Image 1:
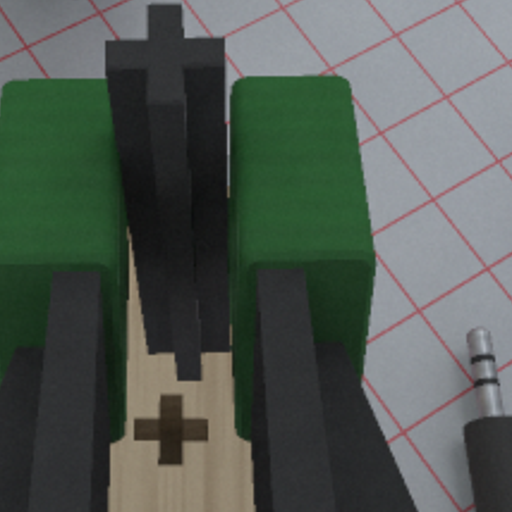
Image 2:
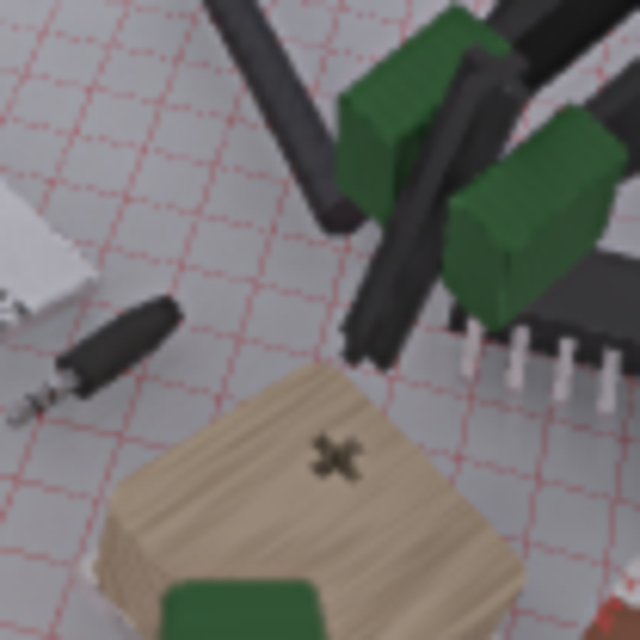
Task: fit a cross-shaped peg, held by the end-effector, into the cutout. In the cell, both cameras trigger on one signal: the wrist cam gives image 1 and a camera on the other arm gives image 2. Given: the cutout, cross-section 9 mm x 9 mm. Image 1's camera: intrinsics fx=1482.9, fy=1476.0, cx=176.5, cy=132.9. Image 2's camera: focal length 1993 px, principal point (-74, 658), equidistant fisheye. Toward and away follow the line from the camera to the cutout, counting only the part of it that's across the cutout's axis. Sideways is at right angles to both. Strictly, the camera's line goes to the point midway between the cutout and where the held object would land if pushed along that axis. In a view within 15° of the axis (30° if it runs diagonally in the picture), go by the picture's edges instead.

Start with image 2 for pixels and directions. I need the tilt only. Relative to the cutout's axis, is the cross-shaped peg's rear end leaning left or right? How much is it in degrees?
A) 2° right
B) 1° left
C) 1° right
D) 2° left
A
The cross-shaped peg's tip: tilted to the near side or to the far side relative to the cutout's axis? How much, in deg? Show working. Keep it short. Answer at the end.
Tip at (366, 348)
50 mm back along its center line: (479, 112)
If it were straight, that would be at (466, 99)
The difference has a component of 7.0 px to the near side
At about 5.86 px/mm, that's 7.0 / 5.86 = 1.2 mm
Its rear end leans asin(1.2 / 50) = 1° that way, so its tip points to the far side
Answer: 1° to the far side
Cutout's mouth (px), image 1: (171, 429)
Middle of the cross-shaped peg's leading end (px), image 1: (188, 342)
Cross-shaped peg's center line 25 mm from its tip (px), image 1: (180, 242)
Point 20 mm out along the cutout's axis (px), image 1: (171, 372)
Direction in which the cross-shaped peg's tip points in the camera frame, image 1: [0.04, 0.49, 0.87]
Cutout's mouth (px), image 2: (336, 458)
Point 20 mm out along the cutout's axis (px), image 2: (369, 380)
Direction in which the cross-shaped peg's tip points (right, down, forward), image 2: [-0.08, 0.42, 0.91]
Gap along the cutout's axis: 26.4 mm
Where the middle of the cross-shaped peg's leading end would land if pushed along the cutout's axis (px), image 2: (323, 453)
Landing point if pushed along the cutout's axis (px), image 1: (185, 421)
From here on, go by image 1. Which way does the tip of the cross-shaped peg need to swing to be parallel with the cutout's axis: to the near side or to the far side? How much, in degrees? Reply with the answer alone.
0°
